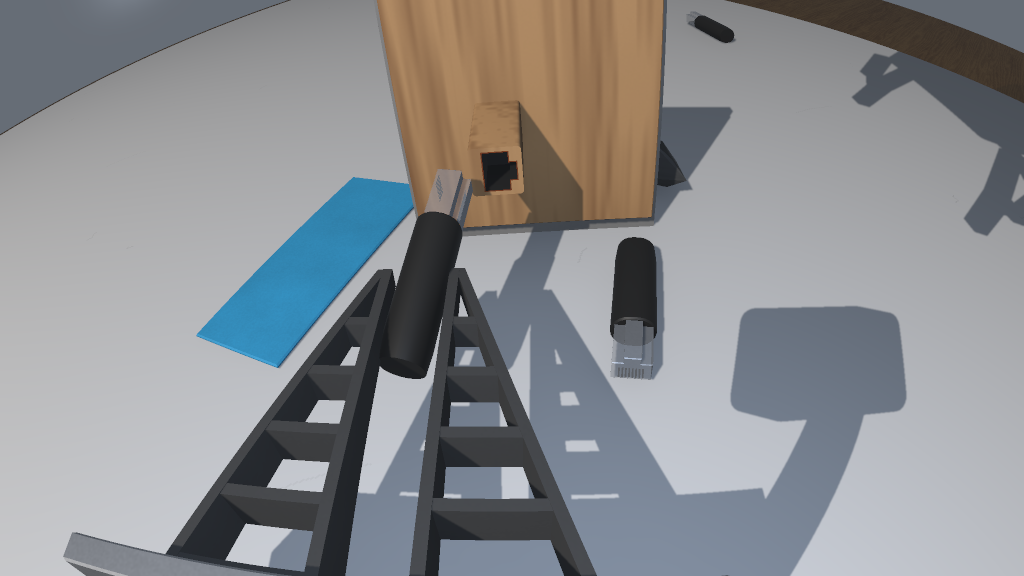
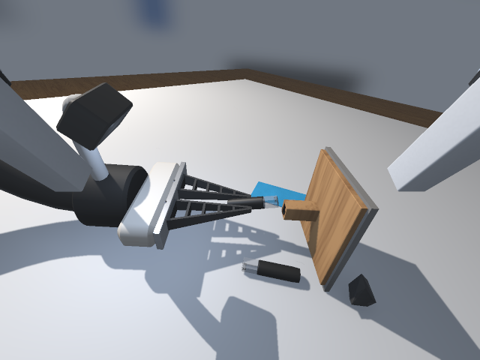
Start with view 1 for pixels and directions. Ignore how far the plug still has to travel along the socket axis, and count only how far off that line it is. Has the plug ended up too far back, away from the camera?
Yes
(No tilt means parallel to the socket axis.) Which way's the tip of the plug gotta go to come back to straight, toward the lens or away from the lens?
Away
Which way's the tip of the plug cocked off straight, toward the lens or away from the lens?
Toward
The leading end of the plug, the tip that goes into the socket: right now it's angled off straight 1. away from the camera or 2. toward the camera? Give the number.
2
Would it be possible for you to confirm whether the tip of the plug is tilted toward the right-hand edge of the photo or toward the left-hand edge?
It is tilted toward the right-hand edge.
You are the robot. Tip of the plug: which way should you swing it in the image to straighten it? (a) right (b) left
b
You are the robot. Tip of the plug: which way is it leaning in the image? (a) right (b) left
a
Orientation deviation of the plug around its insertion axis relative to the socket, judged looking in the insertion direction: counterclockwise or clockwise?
clockwise
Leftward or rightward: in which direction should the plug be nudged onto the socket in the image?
Rightward
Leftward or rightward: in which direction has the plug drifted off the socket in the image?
Leftward
